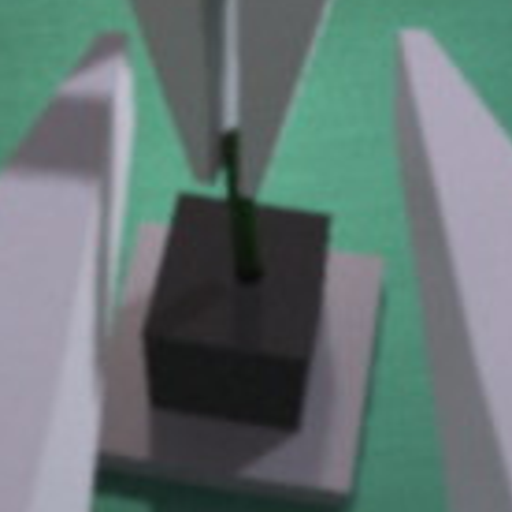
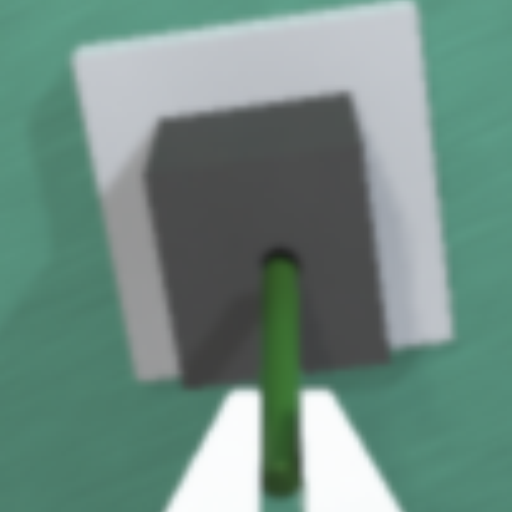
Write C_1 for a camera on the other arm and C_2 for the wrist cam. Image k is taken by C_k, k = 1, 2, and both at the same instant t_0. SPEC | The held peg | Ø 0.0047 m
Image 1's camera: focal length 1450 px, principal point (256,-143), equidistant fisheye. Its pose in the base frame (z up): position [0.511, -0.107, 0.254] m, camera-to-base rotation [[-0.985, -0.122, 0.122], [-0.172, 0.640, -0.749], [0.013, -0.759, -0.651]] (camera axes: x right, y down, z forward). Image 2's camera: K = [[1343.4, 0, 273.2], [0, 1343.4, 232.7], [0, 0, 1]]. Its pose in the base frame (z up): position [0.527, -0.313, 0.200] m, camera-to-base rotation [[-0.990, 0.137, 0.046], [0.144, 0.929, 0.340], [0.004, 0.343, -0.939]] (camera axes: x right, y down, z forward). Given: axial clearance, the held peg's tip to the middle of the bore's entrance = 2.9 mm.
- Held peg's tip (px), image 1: (246,262)
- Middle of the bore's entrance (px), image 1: (247,271)
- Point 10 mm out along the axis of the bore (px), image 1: (248,240)
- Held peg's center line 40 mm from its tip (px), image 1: (236,147)
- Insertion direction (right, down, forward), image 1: [-0.01, 0.76, 0.65]
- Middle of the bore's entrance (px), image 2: (280,268)
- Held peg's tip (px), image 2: (279,275)
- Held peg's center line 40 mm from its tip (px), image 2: (280,467)
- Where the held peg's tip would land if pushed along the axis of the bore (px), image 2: (279,267)
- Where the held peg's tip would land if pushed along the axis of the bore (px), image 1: (246,271)
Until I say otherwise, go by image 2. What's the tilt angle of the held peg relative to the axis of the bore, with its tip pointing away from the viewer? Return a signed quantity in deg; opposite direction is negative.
-8
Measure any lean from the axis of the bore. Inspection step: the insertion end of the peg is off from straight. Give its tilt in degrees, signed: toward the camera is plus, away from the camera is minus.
8°
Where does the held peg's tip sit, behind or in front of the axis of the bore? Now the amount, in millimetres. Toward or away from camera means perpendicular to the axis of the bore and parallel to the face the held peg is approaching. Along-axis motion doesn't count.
In front, 0.1 mm
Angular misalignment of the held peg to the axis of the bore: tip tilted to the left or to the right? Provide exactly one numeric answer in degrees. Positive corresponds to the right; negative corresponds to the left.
0
